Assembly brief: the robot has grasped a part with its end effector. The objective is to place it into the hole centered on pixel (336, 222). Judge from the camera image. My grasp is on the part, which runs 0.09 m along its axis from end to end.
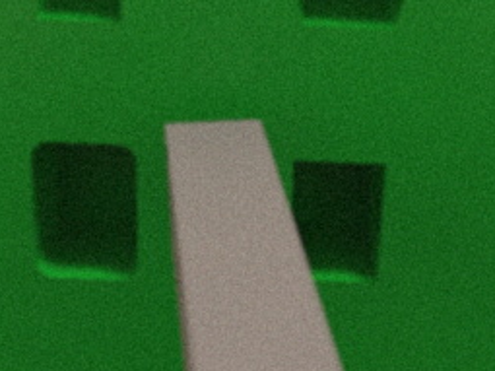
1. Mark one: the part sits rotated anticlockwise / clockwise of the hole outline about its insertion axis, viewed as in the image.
anticlockwise

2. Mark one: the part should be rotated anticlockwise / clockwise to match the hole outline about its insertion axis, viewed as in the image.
clockwise

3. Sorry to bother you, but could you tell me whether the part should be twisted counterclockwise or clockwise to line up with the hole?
Clockwise

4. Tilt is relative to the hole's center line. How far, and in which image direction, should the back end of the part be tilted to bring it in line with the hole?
5.9° to the left

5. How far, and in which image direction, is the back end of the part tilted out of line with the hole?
5.9° to the right

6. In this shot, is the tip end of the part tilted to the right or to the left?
It's tilted to the left.

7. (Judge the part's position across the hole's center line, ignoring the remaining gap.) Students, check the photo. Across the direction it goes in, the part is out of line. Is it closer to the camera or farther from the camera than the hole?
Closer

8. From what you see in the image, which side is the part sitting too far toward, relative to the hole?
The left

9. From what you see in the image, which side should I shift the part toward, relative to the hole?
The right

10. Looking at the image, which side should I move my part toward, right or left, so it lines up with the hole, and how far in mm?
Right, 13.7 mm
